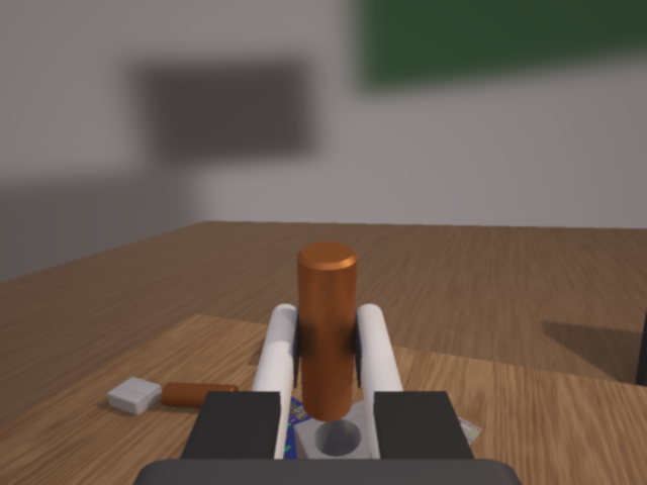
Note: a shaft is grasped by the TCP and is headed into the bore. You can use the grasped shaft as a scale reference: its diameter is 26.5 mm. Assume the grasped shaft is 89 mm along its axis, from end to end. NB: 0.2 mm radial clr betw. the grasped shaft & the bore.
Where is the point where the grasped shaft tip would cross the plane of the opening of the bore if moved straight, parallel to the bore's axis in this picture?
(330, 443)
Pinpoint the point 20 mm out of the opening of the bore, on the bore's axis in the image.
(334, 406)
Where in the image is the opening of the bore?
(337, 436)
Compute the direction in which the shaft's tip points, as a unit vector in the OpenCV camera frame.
[0.00, 0.92, 0.39]
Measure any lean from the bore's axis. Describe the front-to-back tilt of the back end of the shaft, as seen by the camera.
Leaning toward the camera
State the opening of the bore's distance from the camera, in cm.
23.2 cm
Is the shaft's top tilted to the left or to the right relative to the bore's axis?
Right
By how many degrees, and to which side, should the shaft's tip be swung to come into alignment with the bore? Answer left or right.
4.0 degrees, right
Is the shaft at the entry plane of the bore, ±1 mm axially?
No
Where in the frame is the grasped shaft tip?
(327, 403)
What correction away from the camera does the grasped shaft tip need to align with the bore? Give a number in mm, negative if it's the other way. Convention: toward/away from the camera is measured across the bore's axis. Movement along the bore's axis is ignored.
4.3
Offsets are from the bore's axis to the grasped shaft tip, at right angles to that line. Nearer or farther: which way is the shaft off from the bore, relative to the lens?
Nearer
